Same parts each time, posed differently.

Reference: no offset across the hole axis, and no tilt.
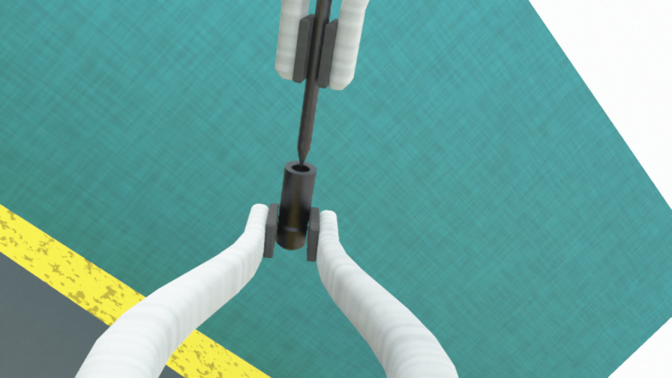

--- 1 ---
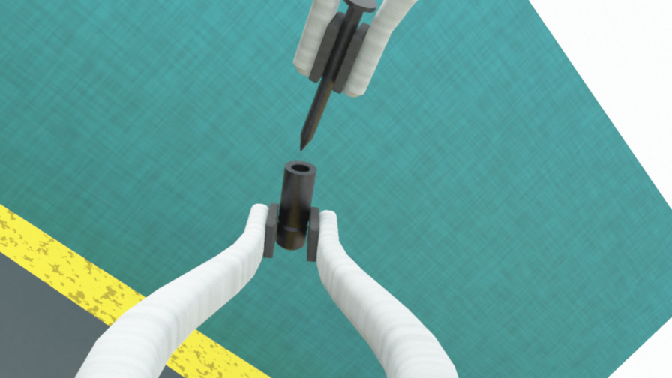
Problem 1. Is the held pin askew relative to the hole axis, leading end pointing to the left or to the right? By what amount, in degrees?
left, 10.7°
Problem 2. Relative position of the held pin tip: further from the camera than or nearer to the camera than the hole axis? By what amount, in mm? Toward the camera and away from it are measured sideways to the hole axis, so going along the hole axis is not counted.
further, 4.9 mm
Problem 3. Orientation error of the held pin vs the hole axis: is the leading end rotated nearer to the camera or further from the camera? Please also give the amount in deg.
further, 14.8°
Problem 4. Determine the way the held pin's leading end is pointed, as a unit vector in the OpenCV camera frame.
[-0.33, 0.69, 0.64]

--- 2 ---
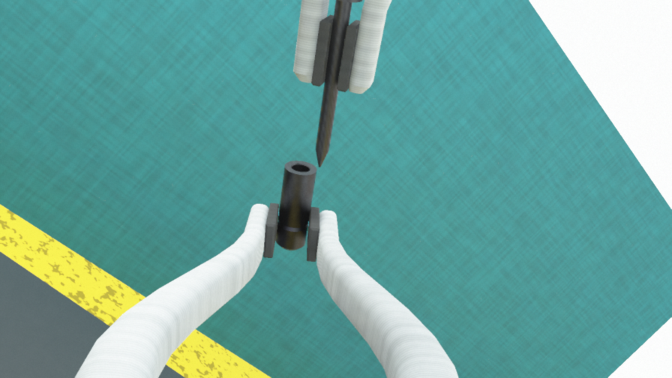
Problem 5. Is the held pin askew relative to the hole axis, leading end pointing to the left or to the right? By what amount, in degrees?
right, 0.7°
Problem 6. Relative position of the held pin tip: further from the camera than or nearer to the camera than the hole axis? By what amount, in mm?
nearer, 1.2 mm
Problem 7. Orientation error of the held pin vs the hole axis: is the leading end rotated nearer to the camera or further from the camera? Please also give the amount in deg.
further, 6.6°
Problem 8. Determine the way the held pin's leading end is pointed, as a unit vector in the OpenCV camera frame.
[-0.14, 0.82, 0.55]

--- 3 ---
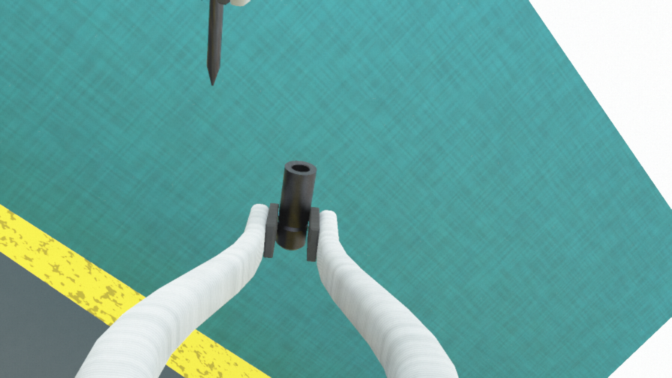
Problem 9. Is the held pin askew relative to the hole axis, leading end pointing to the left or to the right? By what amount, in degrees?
0.0°
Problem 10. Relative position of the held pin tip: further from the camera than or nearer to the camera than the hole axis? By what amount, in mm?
further, 16.7 mm
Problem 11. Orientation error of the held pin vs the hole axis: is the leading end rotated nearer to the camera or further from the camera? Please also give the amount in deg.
0.0°
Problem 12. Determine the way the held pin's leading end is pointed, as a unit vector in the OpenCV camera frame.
[-0.16, 0.88, 0.45]
